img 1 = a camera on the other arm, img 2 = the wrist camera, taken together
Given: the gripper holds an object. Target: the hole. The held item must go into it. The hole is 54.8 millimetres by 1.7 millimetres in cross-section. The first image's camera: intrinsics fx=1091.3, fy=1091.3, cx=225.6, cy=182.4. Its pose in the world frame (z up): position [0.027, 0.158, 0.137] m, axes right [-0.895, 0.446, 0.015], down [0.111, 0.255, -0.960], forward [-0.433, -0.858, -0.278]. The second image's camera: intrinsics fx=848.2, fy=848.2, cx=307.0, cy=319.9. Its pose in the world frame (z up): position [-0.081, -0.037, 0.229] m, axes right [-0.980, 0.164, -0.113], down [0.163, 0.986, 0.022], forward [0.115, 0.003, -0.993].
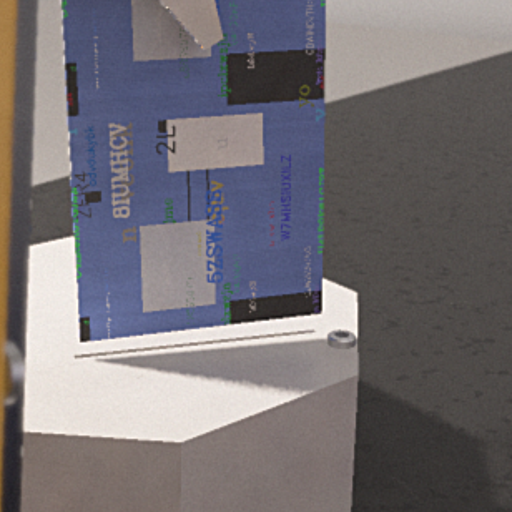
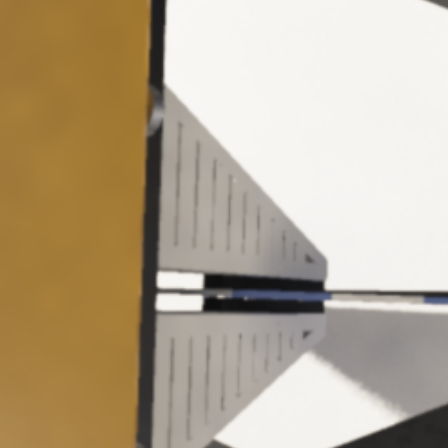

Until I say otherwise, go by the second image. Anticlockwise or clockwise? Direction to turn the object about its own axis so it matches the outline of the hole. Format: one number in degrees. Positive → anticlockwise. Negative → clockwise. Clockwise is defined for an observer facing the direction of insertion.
2
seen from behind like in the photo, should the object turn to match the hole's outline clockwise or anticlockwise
anticlockwise
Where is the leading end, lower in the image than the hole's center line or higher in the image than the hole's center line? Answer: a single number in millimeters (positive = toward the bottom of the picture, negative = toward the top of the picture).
1.5
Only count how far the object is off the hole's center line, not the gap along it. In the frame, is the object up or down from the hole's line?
It's down from the line in the frame.
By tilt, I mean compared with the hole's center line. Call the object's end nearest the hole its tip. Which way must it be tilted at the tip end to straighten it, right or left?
left
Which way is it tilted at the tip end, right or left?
right
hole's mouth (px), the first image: (198, 343)
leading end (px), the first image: (203, 327)
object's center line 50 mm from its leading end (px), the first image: (199, 102)
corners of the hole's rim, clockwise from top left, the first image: (76, 355), (311, 329), (314, 332), (78, 358)
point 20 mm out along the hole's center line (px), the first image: (199, 257)
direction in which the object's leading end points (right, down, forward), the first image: [0.01, 0.96, 0.28]
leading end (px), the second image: (343, 299)
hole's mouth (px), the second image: (341, 293)
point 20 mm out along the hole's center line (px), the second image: (334, 292)
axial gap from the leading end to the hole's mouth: 4.3 mm
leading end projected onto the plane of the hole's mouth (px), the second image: (344, 299)
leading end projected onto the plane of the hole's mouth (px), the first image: (203, 346)
